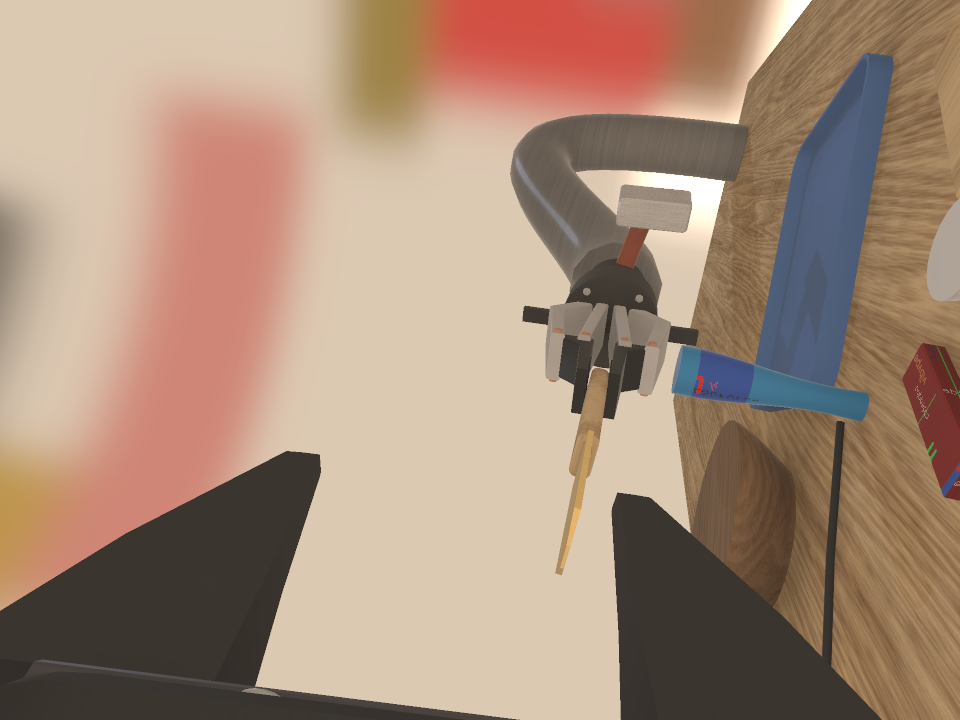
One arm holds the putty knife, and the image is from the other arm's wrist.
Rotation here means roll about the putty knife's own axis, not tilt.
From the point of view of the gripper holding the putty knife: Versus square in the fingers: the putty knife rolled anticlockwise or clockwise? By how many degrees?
7° anticlockwise
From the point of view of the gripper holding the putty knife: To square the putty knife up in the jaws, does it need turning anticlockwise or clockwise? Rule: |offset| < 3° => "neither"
Clockwise
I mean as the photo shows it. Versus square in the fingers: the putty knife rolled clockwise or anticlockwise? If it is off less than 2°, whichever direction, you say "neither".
Clockwise
